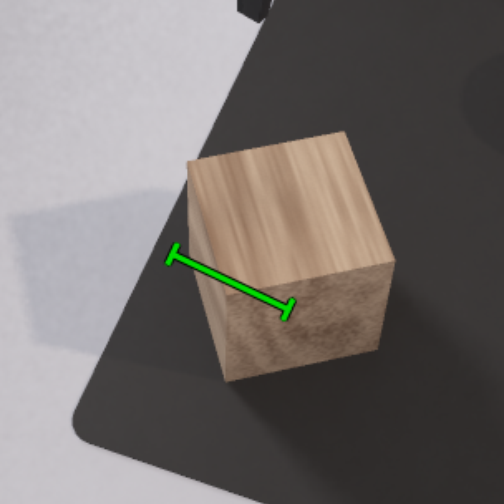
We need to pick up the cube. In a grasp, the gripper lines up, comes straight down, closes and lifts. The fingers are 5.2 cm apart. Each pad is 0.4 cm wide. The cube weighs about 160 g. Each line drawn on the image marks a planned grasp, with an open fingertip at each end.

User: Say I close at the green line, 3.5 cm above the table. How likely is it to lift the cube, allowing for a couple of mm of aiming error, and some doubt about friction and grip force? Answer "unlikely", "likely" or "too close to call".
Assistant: unlikely
